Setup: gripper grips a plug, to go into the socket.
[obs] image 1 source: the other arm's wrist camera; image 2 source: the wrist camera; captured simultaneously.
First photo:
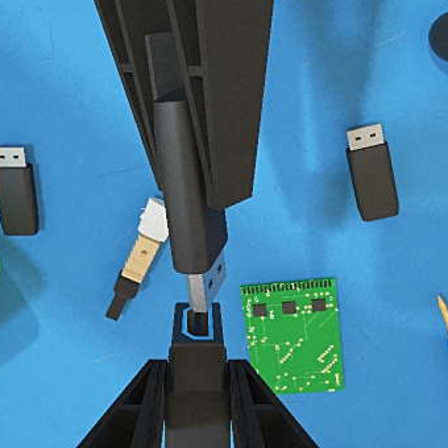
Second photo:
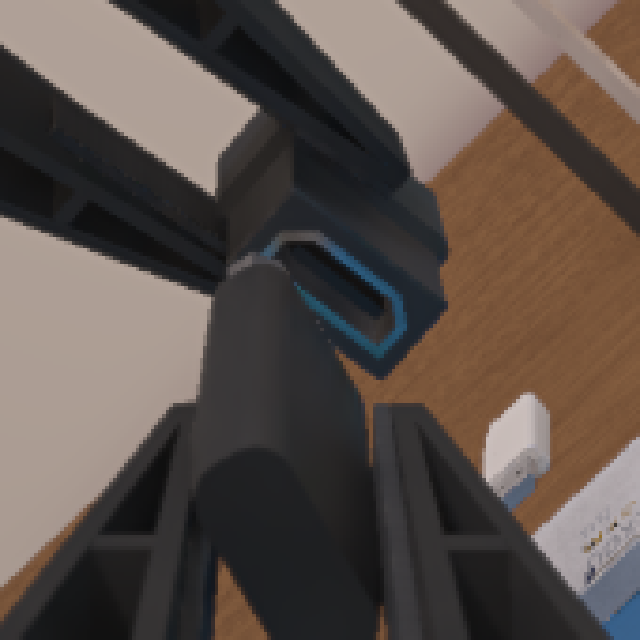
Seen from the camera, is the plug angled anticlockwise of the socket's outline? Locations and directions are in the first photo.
No

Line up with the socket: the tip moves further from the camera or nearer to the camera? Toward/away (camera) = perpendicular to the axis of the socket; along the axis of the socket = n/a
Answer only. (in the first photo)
further

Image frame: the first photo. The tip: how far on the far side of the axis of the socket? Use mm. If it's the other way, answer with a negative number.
-4.8

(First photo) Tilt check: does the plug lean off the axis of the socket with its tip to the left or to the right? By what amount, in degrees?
right, 7°

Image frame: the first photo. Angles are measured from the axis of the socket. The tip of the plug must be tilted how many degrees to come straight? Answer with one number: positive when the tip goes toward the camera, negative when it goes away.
+7°

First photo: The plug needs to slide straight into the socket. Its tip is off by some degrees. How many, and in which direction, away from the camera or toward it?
7 degrees, away from the camera.
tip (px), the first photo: [207, 293]
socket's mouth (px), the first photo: [197, 321]
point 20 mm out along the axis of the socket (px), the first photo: [197, 232]
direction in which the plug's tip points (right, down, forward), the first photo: [0.12, 0.96, 0.24]
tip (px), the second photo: [288, 318]
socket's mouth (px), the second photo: [337, 287]
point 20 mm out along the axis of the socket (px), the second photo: [350, 408]
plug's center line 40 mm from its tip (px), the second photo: [286, 541]
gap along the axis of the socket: 8.4 mm
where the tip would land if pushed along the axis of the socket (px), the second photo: [286, 272]
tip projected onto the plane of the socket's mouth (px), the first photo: [207, 331]

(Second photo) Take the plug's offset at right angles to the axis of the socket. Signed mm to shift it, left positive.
-4.9 mm

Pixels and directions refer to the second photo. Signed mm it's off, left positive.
4.9 mm

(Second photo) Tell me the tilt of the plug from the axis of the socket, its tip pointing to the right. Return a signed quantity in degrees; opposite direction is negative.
1

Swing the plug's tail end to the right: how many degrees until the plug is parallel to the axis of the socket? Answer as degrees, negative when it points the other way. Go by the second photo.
1
